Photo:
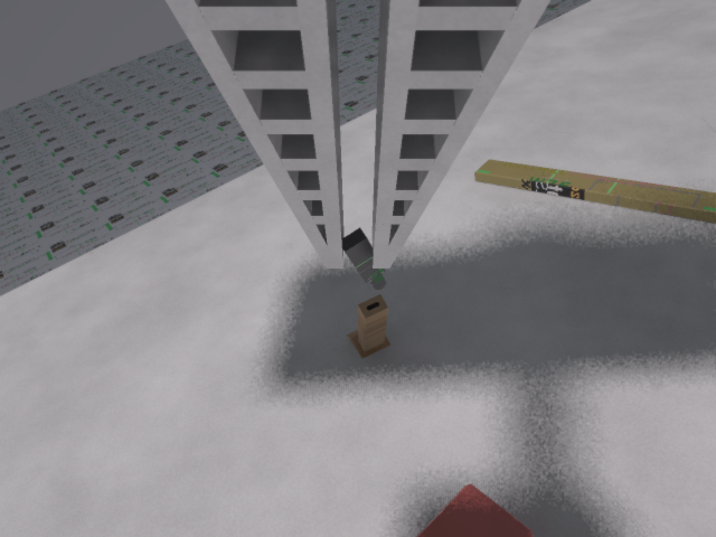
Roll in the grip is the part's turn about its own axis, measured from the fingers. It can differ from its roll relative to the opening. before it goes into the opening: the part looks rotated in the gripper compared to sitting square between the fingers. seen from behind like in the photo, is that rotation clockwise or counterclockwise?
counterclockwise
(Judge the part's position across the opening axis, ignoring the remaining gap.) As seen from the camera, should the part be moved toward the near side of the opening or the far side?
far
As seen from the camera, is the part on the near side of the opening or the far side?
near
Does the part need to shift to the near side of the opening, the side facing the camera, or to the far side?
far
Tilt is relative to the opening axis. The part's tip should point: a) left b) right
a
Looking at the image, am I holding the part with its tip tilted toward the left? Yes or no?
No
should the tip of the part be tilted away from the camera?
no
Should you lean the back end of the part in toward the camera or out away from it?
away
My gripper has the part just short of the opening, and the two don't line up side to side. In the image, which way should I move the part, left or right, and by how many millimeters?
Left, 2.4 mm
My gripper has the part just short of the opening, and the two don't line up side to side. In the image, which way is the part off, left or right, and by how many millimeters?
Right, 2.4 mm
